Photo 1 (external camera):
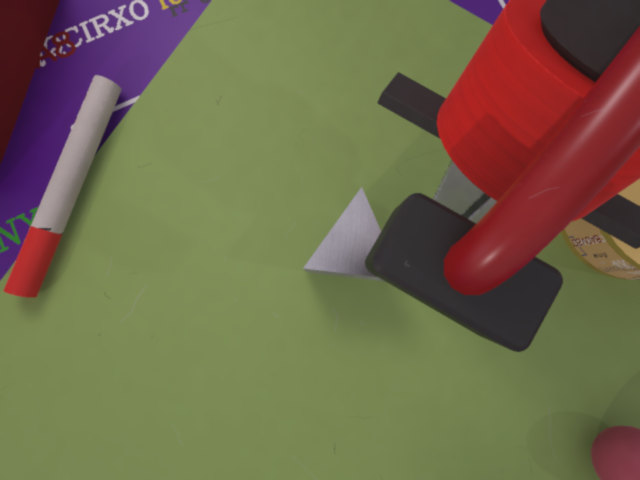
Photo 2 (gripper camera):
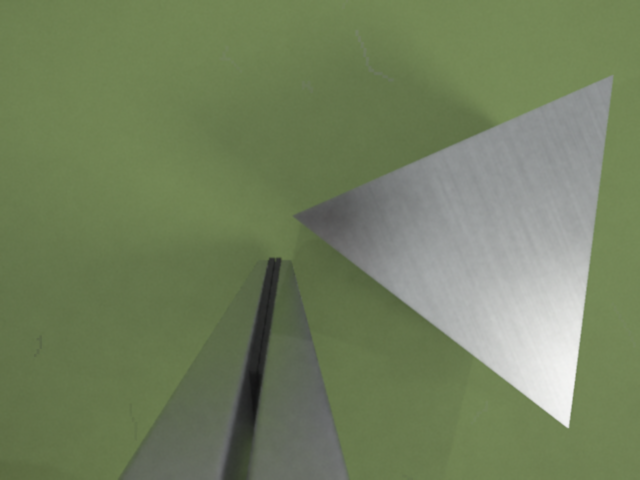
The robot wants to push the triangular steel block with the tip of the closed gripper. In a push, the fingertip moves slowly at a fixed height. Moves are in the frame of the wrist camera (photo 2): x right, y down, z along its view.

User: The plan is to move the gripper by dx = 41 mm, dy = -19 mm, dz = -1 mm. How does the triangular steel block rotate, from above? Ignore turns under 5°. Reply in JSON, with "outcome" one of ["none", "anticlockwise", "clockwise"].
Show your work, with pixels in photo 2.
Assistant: The push goes from (276, 287) to (458, 205).
In photo 2, it goes mostly right.
The center of mass is at (451, 234). Projected to the push's height, it's at (431, 231).
The push's line passes above the center of mass.
Pushing right, above the center of mass, turns it clockwise.
Answer: {"outcome": "clockwise"}
